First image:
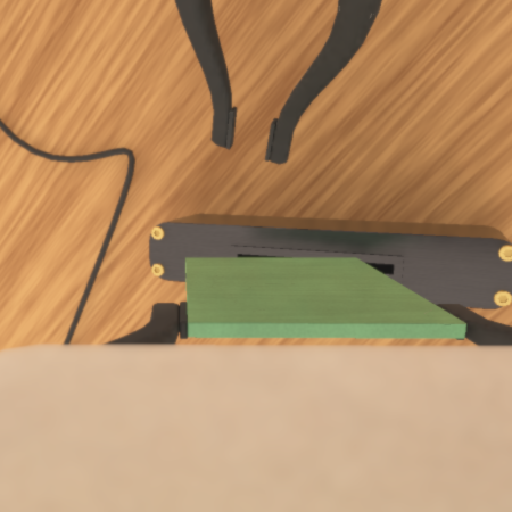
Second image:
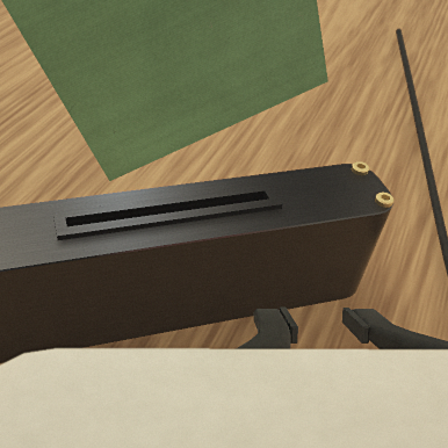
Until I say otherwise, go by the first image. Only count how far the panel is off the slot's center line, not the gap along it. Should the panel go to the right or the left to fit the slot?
It should go to the right.
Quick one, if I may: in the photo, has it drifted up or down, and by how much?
Up, 5.4 mm
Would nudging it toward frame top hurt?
Yes
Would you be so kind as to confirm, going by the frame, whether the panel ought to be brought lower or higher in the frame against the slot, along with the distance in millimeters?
Lower, 5.4 mm
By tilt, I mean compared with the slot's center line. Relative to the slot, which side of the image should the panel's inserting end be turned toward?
Right
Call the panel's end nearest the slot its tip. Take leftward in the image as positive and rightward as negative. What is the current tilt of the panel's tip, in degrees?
22°
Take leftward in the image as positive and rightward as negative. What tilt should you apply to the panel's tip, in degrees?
-22°
